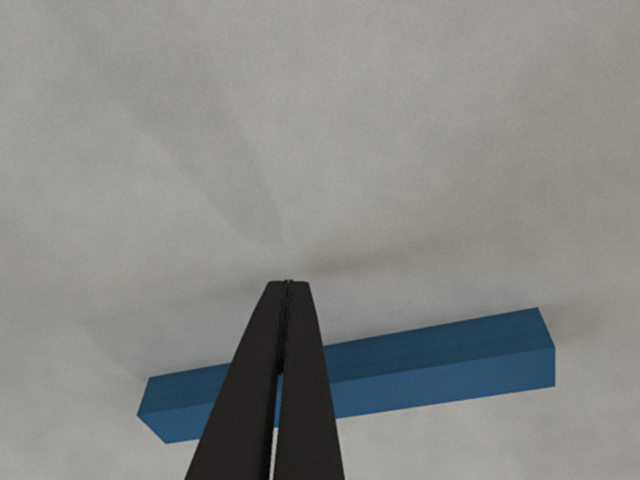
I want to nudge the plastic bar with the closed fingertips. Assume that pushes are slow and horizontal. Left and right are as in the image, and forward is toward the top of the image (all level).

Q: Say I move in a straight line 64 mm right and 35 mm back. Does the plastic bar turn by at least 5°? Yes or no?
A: Yes
